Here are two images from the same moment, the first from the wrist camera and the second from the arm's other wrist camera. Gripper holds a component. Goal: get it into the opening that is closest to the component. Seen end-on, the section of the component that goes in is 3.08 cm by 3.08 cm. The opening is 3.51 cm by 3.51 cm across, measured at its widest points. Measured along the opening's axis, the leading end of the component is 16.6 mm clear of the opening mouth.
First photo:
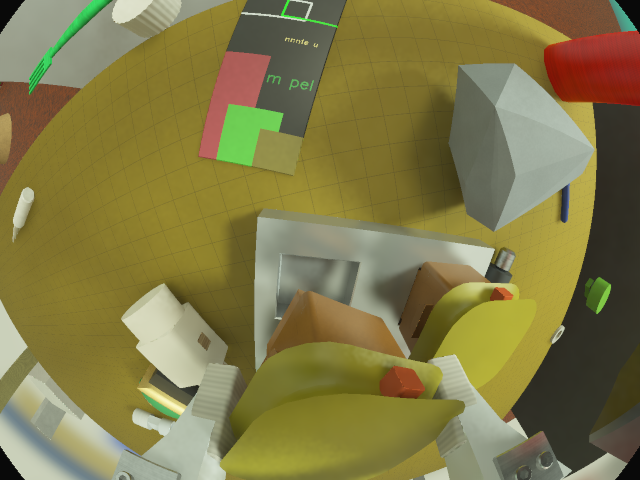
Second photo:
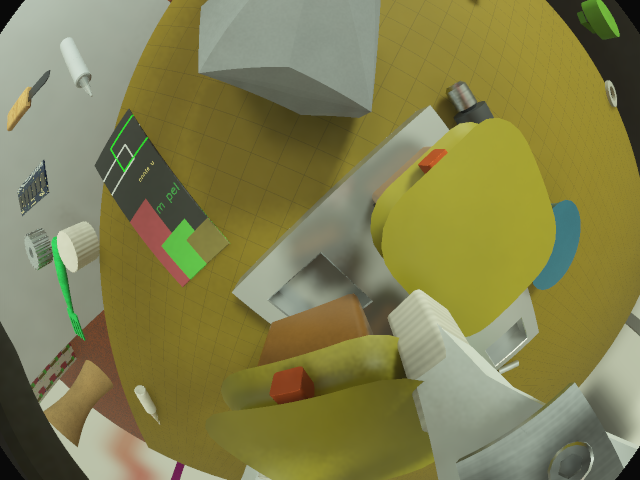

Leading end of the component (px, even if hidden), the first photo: [314, 328]
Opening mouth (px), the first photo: [315, 292]
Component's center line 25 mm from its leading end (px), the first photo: [323, 372]
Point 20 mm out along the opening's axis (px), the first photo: [317, 320]
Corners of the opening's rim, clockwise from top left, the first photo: [280, 254], [360, 263], [344, 323], [275, 318]
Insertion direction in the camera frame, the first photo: [-0.06, -0.35, 0.93]
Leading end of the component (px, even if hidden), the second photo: [332, 333]
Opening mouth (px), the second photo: [320, 301]
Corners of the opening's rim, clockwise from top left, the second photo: [268, 300], [320, 253], [371, 301], [319, 339]
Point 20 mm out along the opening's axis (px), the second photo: [320, 328]
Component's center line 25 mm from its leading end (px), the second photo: [335, 374]
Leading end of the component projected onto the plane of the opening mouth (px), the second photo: [330, 310]
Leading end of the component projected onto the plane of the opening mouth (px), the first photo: [313, 305]
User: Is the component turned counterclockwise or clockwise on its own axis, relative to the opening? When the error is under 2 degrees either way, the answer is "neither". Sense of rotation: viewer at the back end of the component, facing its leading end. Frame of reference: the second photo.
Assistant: Clockwise
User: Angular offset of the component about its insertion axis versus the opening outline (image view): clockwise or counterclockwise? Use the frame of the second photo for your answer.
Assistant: clockwise
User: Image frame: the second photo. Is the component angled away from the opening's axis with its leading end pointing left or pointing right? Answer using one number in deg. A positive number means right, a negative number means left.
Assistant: 0
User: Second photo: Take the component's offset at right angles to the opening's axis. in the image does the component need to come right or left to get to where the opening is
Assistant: left
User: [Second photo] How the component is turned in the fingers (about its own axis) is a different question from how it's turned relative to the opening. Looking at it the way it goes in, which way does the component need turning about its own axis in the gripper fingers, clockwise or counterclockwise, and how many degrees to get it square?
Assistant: 30° counterclockwise
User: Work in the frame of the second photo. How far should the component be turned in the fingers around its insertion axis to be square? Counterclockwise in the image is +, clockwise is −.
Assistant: 30°
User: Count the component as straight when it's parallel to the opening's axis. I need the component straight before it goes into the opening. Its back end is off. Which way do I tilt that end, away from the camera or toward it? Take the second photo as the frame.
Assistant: Away from the camera.
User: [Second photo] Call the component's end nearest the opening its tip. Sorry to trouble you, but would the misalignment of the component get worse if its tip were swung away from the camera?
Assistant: Yes
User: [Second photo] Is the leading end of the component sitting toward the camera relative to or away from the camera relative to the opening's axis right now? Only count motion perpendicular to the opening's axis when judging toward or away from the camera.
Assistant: Away
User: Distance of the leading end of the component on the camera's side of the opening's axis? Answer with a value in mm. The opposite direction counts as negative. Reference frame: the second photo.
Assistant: -5.6
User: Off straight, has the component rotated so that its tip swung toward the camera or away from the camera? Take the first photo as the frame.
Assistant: Away from the camera
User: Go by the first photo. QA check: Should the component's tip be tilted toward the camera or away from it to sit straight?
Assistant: The tip should be tilted 3° toward the camera.
